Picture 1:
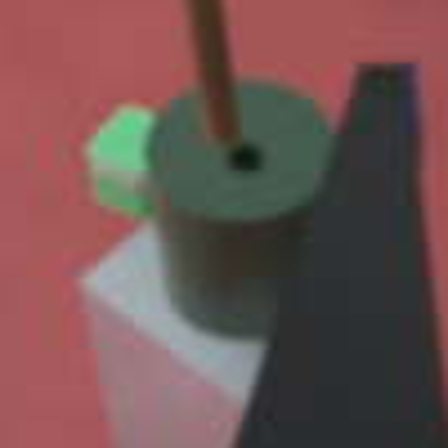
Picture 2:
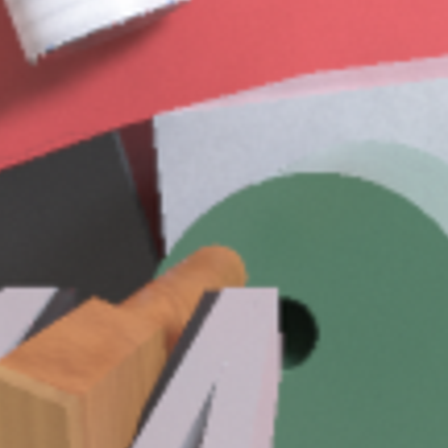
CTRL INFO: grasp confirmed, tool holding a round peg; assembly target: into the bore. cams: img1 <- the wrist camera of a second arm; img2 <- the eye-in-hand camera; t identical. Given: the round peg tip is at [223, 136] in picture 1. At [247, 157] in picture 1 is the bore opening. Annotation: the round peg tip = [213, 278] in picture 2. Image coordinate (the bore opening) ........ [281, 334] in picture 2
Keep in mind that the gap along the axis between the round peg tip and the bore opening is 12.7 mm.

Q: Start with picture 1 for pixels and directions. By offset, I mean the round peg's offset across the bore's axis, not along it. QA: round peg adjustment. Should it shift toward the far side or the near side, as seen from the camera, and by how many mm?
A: Far side, 7.0 mm
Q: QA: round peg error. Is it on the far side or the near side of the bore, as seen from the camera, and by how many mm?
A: Near side, 7.0 mm
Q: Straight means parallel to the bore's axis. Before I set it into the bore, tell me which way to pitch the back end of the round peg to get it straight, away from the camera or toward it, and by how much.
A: Toward the camera by 2°
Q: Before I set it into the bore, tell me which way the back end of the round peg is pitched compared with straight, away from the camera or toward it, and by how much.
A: Away from the camera by 2°
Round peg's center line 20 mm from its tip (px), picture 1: [207, 32]
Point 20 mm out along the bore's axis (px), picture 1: [243, 67]
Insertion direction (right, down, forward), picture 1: [-0.03, 0.70, 0.71]
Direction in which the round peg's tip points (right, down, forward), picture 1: [0.04, 0.73, 0.69]
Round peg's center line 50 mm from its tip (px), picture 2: [74, 395]
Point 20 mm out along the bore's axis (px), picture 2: [231, 383]
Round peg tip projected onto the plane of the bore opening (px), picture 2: [246, 255]
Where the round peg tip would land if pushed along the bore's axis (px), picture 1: [227, 191]
